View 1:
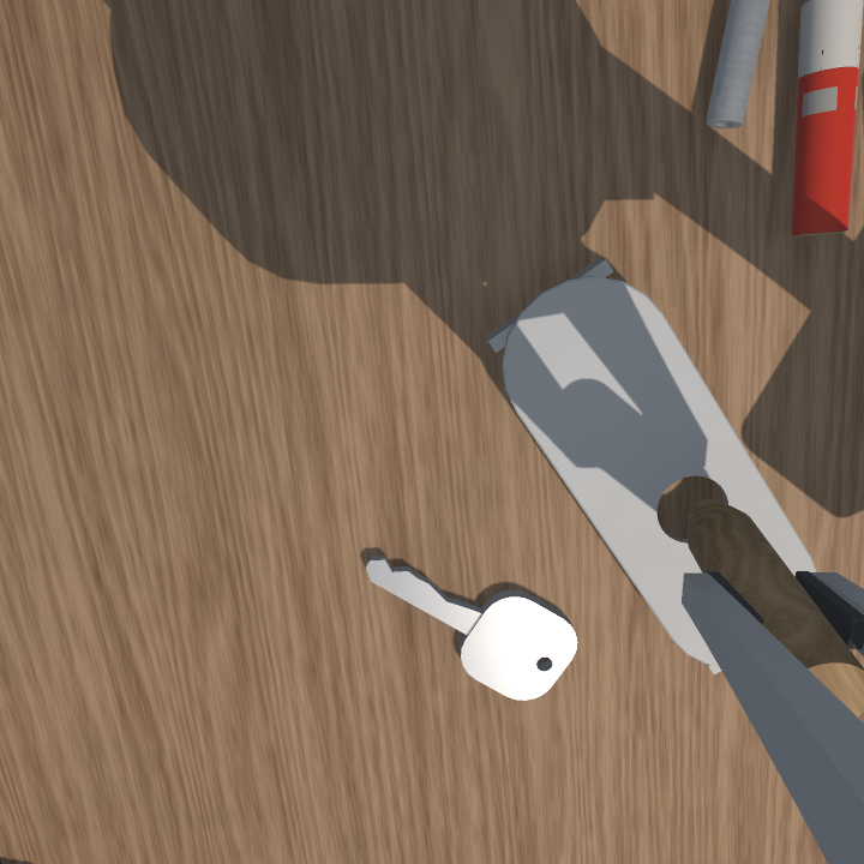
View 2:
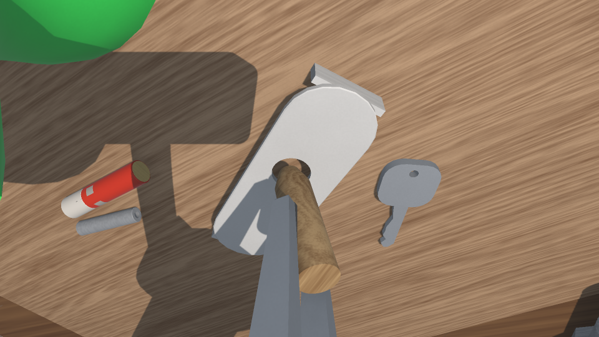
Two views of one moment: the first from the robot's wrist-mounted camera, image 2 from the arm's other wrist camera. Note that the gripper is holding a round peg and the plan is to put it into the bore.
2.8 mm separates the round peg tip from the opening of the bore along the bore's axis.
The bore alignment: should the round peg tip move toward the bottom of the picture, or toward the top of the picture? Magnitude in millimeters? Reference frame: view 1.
0 mm
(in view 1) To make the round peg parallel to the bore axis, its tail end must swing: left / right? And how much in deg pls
2° right
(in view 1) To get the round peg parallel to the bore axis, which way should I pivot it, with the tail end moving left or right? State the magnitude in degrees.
2° right
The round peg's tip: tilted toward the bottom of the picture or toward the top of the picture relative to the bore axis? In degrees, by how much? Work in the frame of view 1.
11° up
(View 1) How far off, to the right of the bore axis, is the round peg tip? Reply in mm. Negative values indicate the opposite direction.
2
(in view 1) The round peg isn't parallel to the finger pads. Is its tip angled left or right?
right
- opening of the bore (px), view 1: (692, 509)
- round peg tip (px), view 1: (707, 515)
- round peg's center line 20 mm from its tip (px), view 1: (744, 571)
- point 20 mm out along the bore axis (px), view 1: (732, 546)
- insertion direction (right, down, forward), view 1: [0.00, -0.24, 0.97]
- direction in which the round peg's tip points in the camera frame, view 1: [0.03, -0.42, 0.90]
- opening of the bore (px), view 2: (291, 173)
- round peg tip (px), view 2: (289, 174)
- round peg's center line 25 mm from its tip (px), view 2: (301, 218)
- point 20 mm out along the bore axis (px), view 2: (290, 210)
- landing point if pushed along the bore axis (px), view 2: (289, 169)
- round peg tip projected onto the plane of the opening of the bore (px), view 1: (702, 510)
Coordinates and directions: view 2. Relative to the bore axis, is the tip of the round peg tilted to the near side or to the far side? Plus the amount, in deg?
4° to the far side
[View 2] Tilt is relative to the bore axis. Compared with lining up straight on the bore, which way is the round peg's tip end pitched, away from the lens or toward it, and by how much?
Away from the lens, 4°
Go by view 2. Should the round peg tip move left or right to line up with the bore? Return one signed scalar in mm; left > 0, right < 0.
-1
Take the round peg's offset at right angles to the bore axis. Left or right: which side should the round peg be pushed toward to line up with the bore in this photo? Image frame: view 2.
right
